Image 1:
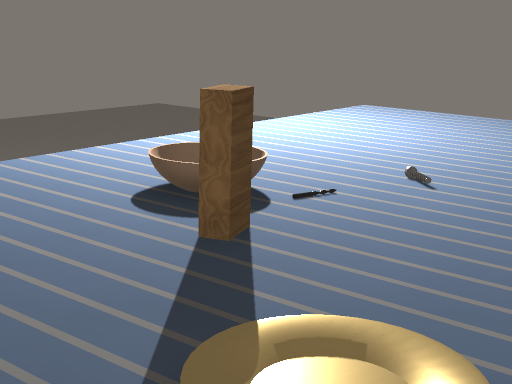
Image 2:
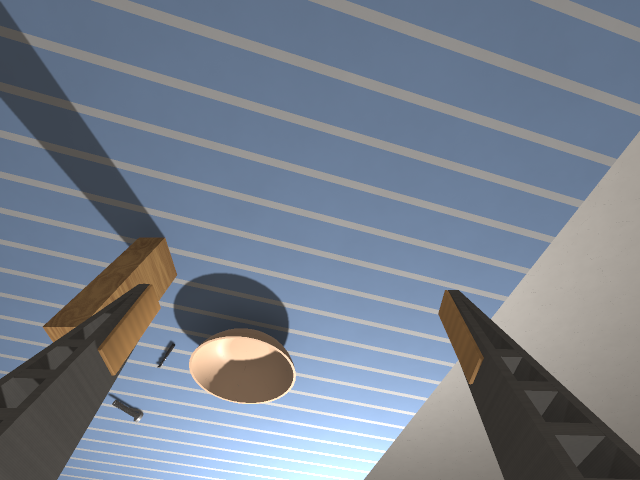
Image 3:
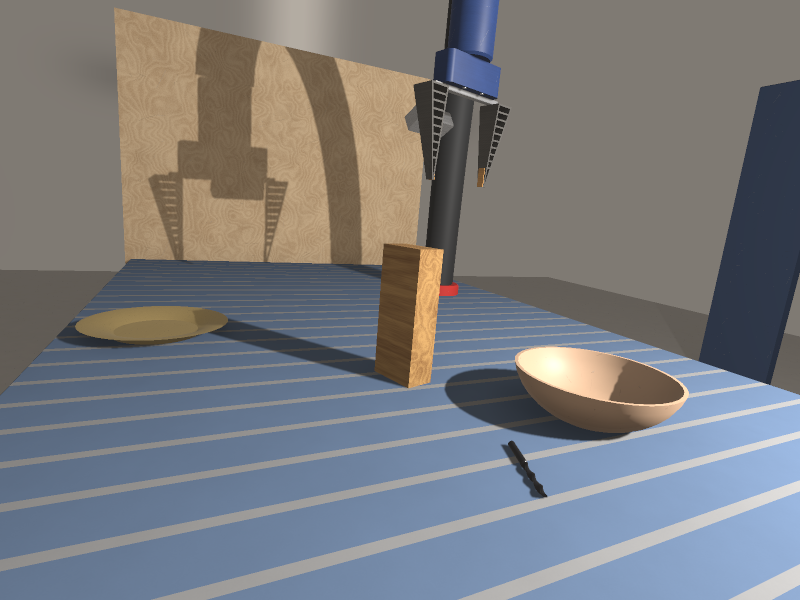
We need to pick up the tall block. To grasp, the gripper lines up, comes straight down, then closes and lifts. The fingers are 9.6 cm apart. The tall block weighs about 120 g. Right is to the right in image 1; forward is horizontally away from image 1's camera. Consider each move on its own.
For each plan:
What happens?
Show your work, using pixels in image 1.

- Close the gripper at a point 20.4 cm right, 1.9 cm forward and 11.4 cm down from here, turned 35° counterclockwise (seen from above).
Open fingertips: (156, 138) and (269, 137)
Their height above the table: 9.0 cm
Way in: clear.
The fingers overlap it by 4.0 cm from their tips.
They only catch its edge, so the first finger pushes it aside.
Answer: A finger catches its edge, and pushes it aside.

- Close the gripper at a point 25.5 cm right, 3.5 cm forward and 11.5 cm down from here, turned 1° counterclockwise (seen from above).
Open fingertips: (223, 132) and (328, 142)
Their height above the table: 9.0 cm
Way in: a finger hits the tall block at (225, 87).
Answer: A finger hits the tall block on the way in.

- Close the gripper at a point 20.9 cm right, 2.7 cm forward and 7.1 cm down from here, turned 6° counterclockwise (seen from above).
Open fingertips: (167, 82) and (277, 88)
Their height above the table: 13.4 cm
Way in: clear.
Between the pads: nothing. They close 0.4 cm short of it.
Answer: The fingers miss it, and close on air.
